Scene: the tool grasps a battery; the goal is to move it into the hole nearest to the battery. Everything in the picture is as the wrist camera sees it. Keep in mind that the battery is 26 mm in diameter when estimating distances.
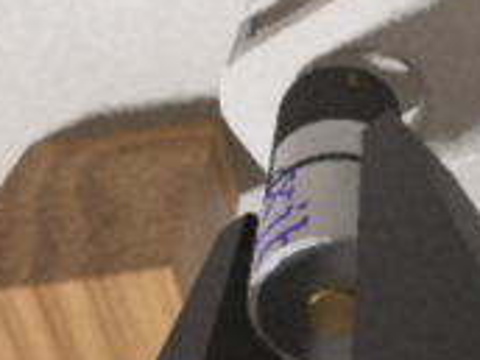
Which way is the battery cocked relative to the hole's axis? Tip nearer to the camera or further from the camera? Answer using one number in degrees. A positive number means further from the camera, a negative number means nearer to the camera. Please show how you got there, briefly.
If it were straight, the battery would be seen about 32° from end-on
It's seen about 32° from end-on
Its rear end leans 32 - 32 = 0°
Answer: 0

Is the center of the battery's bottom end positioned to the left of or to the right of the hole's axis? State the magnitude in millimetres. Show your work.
Tip at x=339, y=119, hole at x=363, y=110
Gap along the axis ≈ 5.0 mm
Pushed straight in, it lands at x=339, y=107
Its miss has a component of 23.6 px to the left
Scale that way ≈ 4.65 px/mm
Offset = 23.6 / 4.65 = 5.1 mm
Answer: 5.1 mm left

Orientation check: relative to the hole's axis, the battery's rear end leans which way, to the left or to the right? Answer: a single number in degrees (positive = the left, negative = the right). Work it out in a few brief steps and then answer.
Tip at x=339, y=119
50 mm back along its center line: x=337, y=308
If it were straight, that would be at x=337, y=308
The difference has a component of 0.0 px to the left
At about 6.98 px/mm, that's 0.0 / 6.98 = 0.0 mm
Its rear end leans asin(0.0 / 50) = 0° that way
Answer: 0
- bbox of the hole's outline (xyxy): [302, 55, 423, 161]
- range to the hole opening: 15.6 cm
